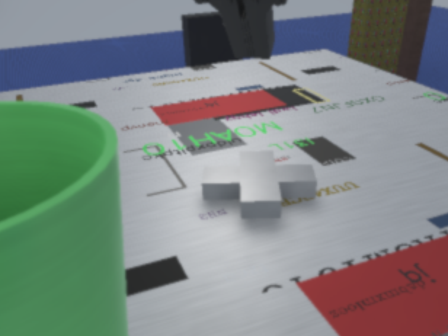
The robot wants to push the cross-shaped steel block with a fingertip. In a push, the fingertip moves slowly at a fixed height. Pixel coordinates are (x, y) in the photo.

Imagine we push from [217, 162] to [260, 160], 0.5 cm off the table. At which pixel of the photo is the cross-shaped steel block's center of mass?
[258, 181]

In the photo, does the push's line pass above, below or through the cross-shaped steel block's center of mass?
Above it

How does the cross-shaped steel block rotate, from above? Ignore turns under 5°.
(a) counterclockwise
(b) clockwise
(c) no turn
b
